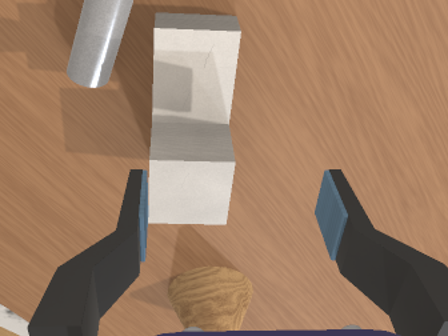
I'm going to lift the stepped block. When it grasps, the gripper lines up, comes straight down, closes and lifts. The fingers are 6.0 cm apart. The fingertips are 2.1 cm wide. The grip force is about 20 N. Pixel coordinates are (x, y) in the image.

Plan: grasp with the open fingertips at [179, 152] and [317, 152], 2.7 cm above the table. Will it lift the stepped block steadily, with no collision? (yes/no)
no
